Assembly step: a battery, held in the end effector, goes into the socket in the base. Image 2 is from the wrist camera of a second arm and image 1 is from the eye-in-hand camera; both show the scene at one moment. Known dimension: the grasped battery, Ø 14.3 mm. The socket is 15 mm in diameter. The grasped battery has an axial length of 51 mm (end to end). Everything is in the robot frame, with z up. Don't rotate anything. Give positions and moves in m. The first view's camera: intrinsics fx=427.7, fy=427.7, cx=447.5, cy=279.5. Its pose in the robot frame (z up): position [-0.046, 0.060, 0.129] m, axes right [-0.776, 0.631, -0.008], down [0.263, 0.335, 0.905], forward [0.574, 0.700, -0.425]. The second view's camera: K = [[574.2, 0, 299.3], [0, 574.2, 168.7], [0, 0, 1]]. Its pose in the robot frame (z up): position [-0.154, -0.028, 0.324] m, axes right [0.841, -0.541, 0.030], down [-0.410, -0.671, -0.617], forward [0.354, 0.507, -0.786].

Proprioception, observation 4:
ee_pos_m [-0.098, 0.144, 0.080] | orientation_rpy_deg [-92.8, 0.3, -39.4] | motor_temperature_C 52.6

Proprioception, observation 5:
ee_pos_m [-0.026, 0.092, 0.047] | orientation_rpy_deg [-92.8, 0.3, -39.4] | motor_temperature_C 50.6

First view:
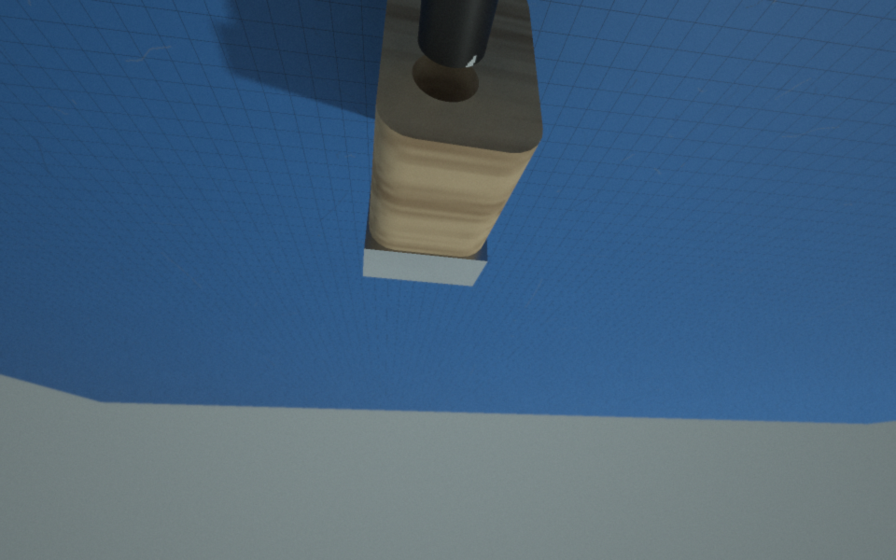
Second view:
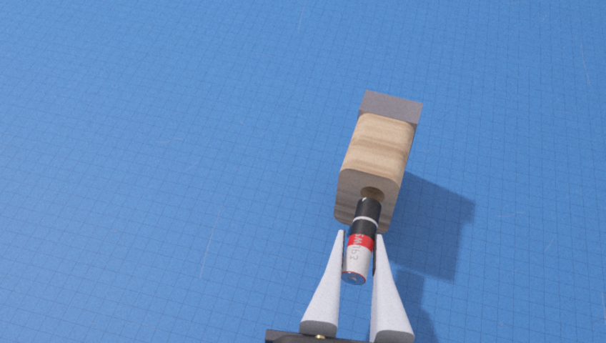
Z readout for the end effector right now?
0.047 m
